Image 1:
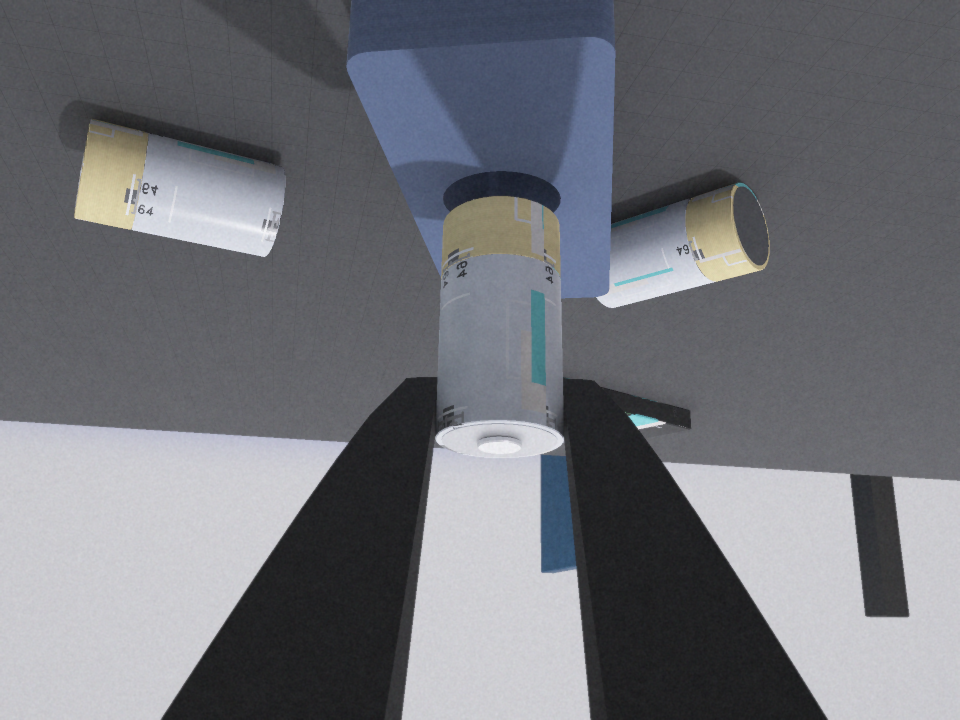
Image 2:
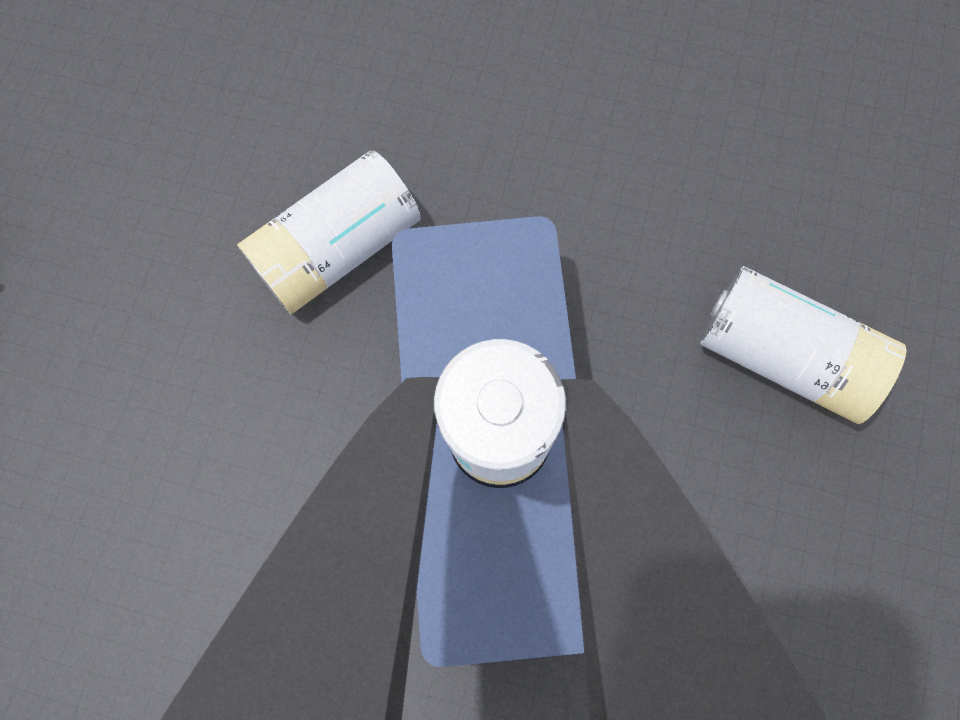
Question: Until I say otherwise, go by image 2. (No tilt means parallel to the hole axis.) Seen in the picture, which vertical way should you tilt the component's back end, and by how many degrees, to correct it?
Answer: Up, 5°
